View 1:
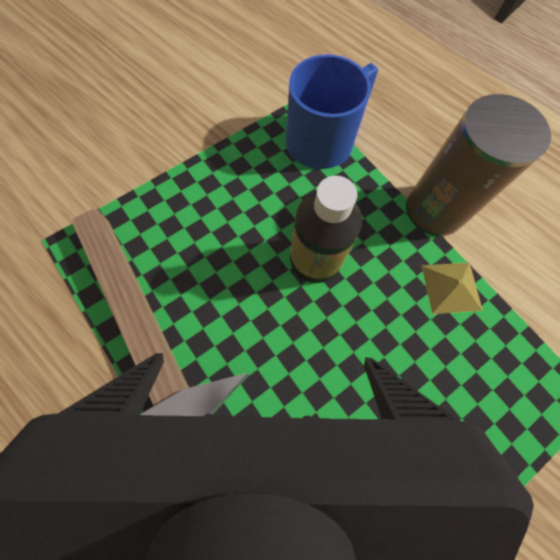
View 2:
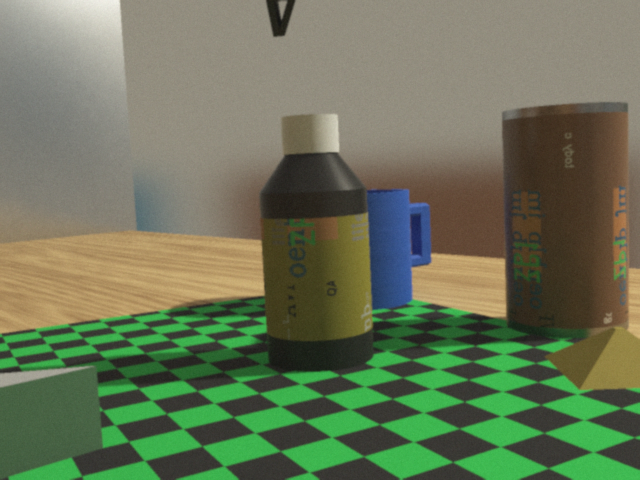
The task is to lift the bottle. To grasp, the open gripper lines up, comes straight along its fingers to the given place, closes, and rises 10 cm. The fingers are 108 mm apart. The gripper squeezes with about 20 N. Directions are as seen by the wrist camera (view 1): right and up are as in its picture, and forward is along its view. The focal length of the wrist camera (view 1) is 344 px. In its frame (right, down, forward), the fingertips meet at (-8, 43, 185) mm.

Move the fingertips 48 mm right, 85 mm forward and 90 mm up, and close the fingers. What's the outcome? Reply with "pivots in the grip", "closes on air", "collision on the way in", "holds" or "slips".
holds
